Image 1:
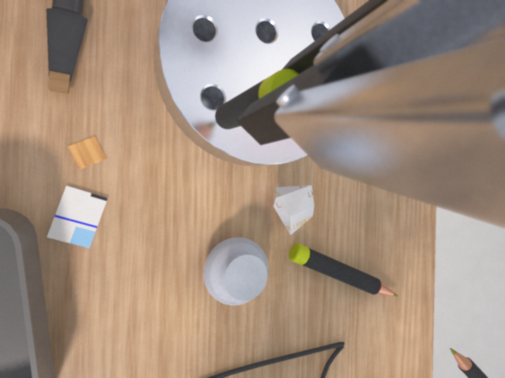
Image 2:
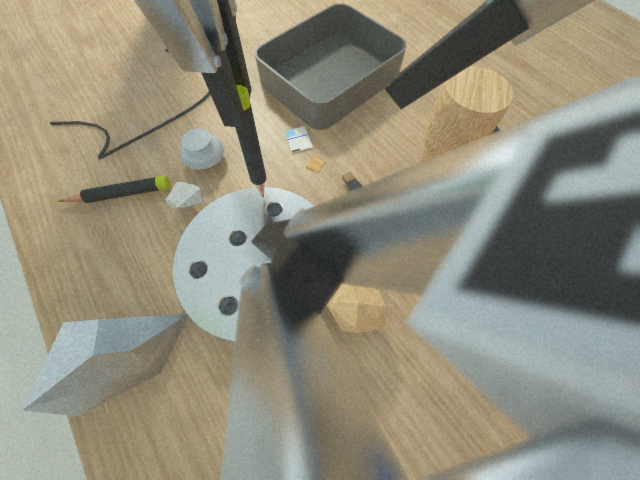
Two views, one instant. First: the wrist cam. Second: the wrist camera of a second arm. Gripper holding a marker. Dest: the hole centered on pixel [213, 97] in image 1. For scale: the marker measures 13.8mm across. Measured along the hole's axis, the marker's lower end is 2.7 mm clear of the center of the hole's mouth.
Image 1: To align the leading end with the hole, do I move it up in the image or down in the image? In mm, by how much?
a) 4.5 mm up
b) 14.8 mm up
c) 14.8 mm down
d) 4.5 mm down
b
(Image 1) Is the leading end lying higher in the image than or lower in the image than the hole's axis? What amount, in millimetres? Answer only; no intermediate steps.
Lower, 14.8 mm
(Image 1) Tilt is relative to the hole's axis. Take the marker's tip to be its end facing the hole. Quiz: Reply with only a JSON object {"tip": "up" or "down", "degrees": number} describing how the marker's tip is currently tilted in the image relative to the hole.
{"tip": "up", "degrees": 5}
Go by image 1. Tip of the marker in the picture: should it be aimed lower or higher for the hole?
lower
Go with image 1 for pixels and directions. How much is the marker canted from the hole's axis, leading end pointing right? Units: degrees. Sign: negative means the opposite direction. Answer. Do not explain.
4
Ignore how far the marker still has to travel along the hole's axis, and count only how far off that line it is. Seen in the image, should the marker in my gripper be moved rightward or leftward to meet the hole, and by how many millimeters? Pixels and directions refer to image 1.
Leftward, 1.8 mm
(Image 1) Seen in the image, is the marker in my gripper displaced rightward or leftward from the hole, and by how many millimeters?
Rightward, 1.8 mm
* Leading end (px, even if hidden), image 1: (217, 121)
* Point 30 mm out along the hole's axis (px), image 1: (228, 84)
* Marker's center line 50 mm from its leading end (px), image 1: (239, 111)
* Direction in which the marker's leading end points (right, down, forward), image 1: [-0.31, -0.08, 0.95]
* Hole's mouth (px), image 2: (274, 208)
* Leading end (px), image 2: (263, 197)
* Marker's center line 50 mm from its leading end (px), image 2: (253, 157)
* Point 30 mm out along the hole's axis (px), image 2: (269, 190)
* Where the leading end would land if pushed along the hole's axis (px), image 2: (263, 198)
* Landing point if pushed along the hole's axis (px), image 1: (216, 121)
